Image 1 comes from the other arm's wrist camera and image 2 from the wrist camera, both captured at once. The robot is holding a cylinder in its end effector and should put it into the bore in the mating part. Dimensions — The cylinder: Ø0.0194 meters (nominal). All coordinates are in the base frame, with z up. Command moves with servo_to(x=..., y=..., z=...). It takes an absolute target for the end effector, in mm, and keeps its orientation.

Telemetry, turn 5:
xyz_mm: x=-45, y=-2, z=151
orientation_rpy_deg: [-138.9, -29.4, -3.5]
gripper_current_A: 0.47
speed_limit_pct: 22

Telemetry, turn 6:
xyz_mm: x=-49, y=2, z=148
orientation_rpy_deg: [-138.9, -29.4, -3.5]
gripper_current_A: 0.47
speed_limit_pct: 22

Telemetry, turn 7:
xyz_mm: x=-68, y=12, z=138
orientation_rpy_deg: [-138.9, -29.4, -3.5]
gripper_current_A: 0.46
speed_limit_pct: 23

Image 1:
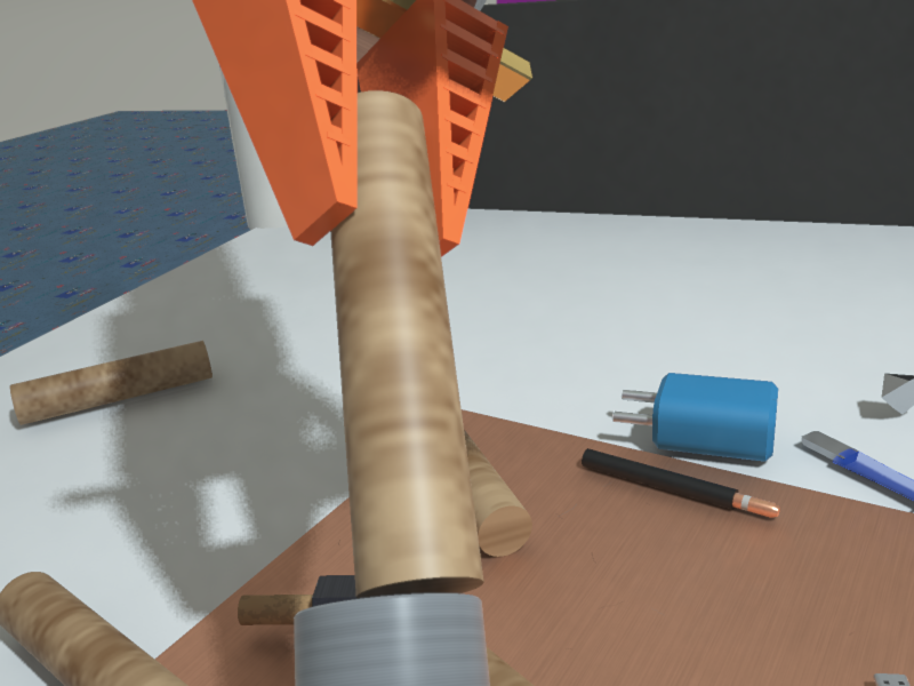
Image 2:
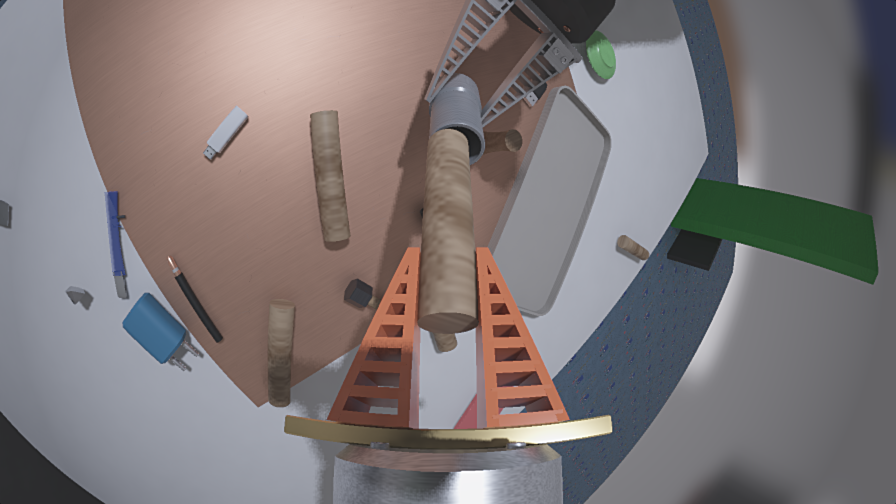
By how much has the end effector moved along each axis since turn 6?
x=-19, y=10, z=-10
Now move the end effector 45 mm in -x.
servo_to(x=-113, y=12, z=138)
